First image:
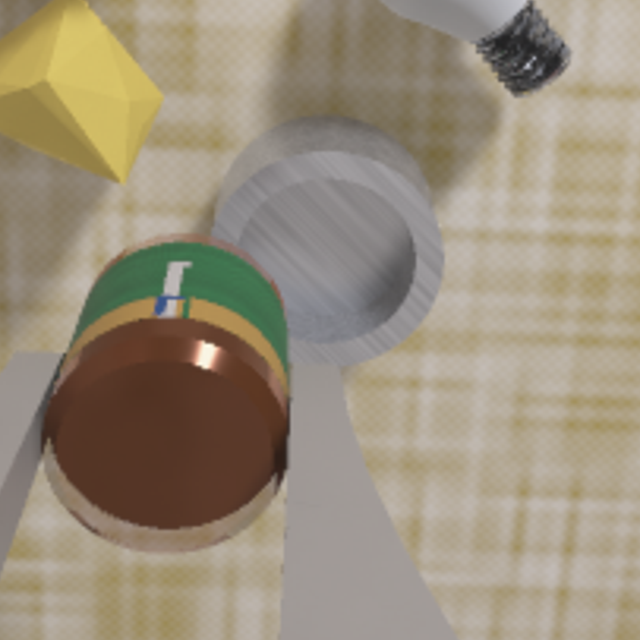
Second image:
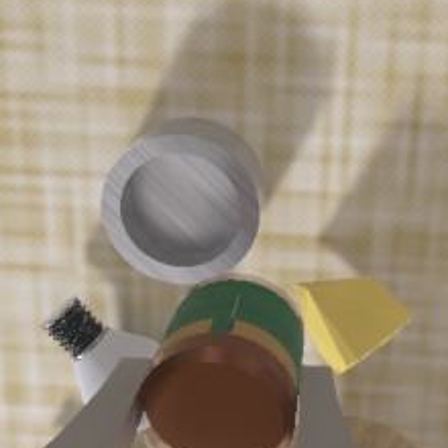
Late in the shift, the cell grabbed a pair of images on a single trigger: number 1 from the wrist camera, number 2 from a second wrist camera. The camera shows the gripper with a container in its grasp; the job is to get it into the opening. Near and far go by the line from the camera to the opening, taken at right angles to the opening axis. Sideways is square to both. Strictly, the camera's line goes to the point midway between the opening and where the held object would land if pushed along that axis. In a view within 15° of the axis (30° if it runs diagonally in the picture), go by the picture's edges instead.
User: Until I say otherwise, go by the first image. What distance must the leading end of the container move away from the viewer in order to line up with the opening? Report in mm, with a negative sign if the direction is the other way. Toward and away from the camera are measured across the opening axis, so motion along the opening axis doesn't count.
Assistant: 10.0
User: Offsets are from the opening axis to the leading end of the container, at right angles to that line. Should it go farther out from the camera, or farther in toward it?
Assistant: Farther out from the camera, 10.0 mm.
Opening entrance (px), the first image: [326, 262]
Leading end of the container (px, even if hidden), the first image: [186, 321]
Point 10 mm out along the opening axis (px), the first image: [327, 287]
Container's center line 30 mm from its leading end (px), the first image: [167, 437]
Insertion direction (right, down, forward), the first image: [-0.02, -0.28, 0.96]
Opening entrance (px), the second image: [180, 211]
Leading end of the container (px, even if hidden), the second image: [239, 329]
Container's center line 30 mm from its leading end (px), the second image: [217, 409]
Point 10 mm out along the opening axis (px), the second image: [173, 224]
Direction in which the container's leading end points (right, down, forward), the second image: [0.03, -0.32, 0.95]
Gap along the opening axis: 44.6 mm
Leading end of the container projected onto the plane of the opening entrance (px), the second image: [257, 251]
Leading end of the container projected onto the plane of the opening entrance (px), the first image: [210, 203]
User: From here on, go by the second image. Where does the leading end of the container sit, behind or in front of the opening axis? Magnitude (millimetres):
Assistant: Behind, 3.2 mm
